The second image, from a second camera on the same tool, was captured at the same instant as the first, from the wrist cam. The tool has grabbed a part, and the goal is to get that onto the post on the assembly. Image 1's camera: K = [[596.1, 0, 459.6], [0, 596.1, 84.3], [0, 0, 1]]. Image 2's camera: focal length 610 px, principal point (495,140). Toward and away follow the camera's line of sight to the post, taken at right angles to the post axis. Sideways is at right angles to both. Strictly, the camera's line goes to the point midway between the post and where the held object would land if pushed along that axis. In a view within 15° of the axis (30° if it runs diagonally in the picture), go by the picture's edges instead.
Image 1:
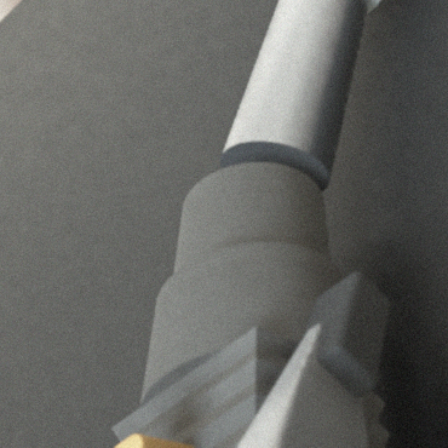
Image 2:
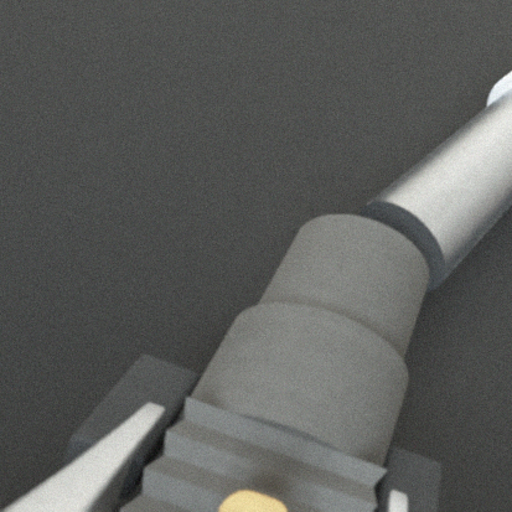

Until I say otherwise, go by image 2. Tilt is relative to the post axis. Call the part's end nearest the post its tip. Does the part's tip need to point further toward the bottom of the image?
Yes

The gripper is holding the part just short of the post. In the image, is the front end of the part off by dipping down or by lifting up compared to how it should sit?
up

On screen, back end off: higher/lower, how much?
Lower, 20°

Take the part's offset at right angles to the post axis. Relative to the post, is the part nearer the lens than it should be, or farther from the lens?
Farther

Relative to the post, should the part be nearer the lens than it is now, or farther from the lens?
Nearer

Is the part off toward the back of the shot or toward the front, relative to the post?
Toward the back

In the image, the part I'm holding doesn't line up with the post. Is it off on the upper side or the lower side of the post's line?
upper

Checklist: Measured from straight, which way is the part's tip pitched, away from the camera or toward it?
The tip is pitched 4° away from the camera.

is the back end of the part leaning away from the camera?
no

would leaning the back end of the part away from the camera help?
yes
